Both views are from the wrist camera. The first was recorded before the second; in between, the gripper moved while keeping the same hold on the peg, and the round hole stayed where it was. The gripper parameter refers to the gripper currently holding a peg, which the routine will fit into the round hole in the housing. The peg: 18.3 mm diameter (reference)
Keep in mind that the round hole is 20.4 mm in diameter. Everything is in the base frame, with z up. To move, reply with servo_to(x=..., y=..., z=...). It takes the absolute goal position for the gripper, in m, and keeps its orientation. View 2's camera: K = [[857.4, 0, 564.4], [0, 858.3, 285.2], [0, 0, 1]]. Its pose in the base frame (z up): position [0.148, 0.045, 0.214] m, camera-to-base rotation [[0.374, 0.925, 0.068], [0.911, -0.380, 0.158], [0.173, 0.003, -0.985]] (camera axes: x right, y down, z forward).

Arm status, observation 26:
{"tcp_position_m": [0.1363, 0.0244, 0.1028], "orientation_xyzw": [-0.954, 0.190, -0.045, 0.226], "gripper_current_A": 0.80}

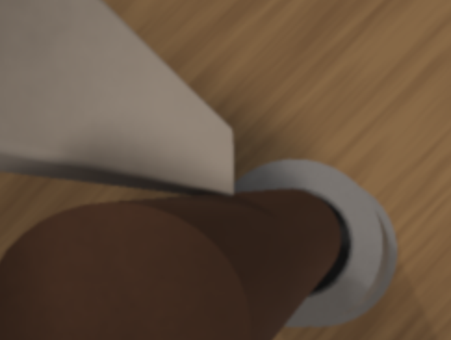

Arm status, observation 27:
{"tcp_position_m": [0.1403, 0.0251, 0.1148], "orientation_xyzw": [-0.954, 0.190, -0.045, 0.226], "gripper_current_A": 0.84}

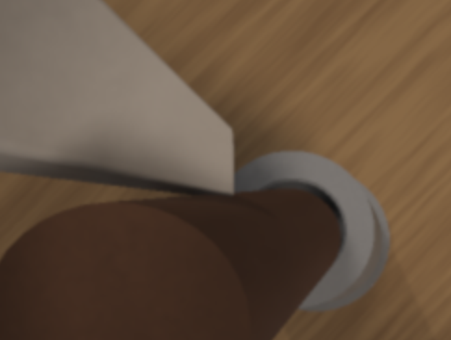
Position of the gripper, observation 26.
[0.1363, 0.0244, 0.1028]
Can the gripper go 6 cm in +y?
servo_to(x=0.1403, y=0.0851, z=0.1148)
